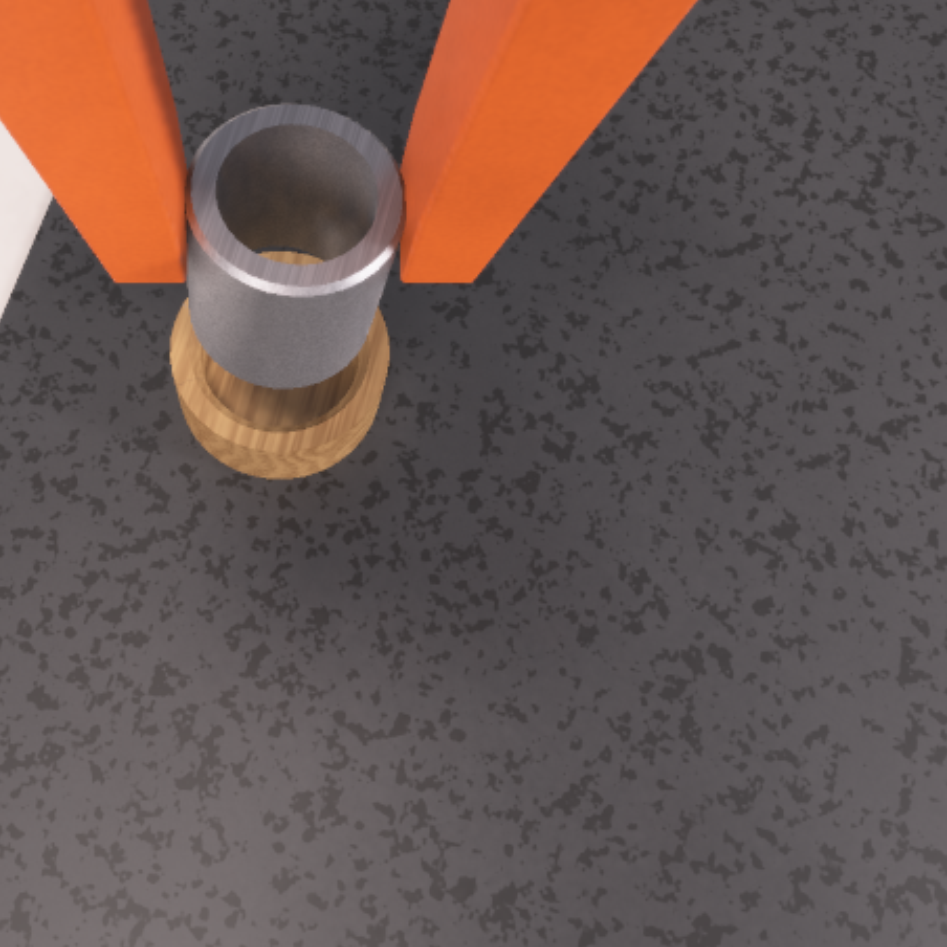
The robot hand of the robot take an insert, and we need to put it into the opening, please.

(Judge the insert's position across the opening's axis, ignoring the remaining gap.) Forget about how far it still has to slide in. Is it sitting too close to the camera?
Yes
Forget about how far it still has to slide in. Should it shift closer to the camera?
No
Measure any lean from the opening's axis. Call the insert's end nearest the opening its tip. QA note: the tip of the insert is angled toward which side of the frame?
Left
